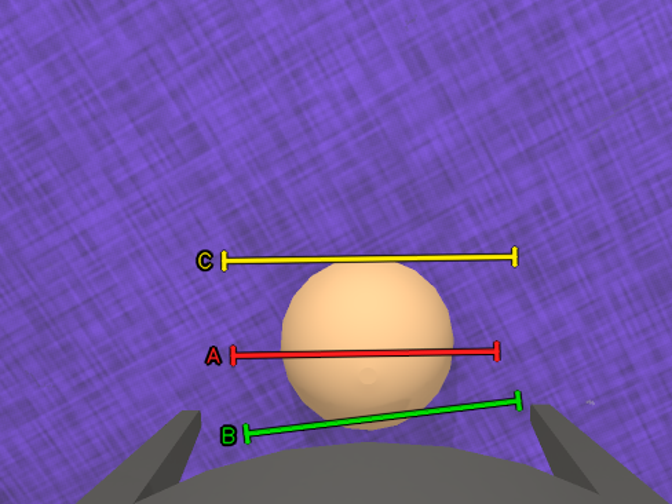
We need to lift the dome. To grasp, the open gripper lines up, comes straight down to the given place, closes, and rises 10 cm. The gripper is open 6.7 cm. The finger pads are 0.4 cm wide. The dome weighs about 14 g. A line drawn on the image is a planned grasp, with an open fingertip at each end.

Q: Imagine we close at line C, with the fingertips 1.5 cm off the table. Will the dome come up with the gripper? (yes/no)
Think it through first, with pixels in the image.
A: Open fingertips: (224, 260) and (514, 256)
Way in: clear.
Between the pads: nothing. They close 0.7 cm to the side of it.
Answer: no
